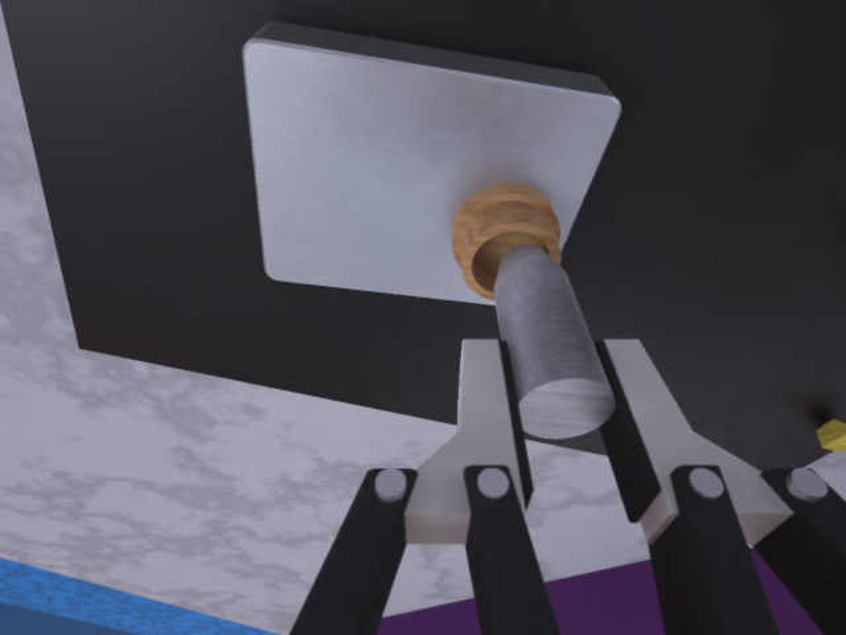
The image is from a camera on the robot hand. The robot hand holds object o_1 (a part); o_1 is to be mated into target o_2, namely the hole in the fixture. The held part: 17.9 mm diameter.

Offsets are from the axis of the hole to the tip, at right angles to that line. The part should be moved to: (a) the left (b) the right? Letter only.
a
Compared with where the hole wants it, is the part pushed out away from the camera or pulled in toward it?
Pulled in
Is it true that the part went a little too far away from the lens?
No
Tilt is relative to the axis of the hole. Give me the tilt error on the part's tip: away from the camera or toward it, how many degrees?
Away from the camera, 2°
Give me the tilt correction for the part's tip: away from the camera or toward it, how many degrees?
Toward the camera, 2°
